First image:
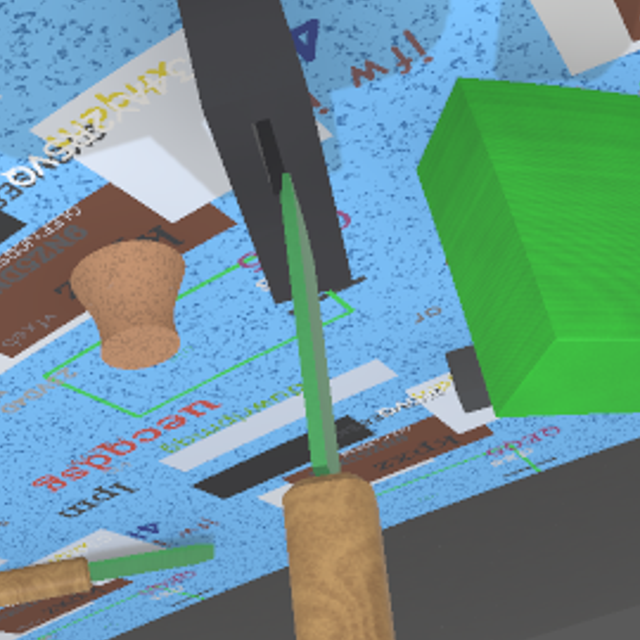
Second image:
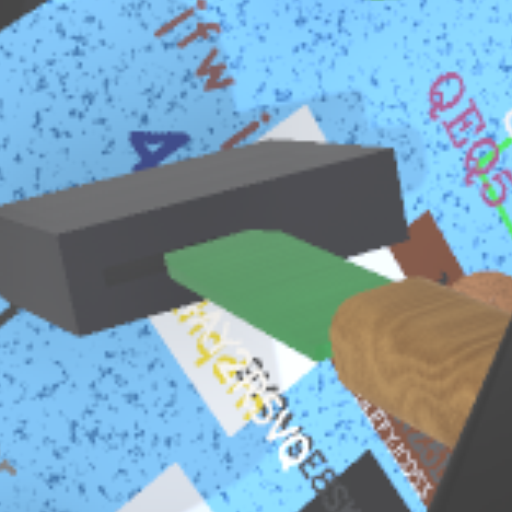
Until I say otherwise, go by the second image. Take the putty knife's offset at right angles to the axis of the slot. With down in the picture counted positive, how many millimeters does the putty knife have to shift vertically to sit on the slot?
5.0 mm
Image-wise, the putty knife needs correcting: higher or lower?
Lower
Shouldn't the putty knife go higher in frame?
No
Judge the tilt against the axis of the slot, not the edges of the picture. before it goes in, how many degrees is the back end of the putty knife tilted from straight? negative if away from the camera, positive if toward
-1.8°
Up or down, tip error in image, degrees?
Up 5.7°
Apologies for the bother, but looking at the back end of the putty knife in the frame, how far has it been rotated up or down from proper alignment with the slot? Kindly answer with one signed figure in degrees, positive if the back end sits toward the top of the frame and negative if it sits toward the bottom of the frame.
-5.7°
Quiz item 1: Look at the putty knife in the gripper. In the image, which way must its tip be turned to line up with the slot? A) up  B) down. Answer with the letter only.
B
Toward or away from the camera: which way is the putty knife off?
Away from the camera
